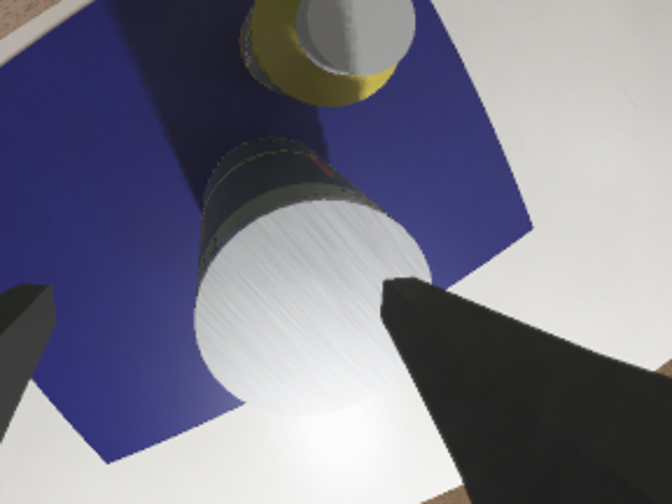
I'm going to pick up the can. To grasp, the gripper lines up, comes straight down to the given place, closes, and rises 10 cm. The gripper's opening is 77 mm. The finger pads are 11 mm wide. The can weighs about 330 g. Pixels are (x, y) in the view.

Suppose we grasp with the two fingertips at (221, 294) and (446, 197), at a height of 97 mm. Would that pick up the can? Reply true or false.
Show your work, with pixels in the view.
Way in: a finger hits the can at (229, 343).
Answer: false
